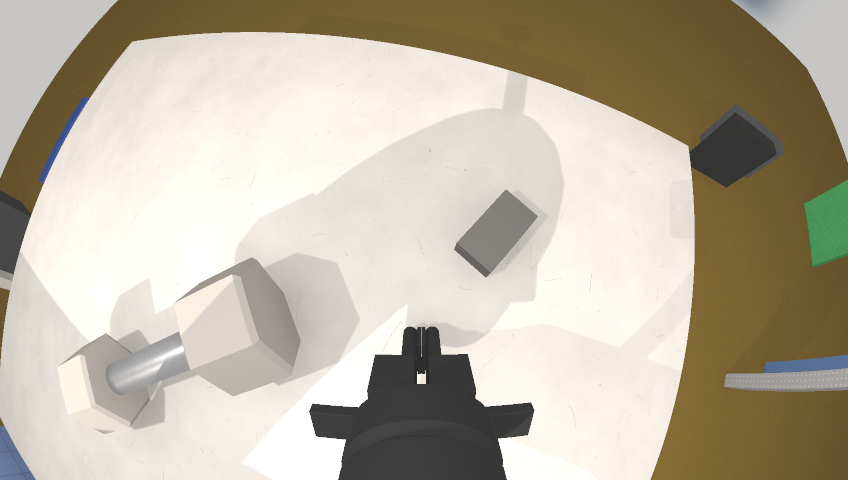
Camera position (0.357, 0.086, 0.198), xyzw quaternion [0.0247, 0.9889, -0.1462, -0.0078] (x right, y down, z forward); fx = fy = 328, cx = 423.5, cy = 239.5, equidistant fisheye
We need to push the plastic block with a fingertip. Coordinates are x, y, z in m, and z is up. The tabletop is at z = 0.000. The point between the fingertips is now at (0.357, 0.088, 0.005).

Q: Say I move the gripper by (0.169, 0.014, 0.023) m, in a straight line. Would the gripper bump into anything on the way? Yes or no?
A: Yes

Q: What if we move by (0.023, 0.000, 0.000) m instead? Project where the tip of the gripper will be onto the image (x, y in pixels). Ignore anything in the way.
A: (381, 342)

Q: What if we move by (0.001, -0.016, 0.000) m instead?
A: (418, 313)

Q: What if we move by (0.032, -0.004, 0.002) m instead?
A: (365, 335)
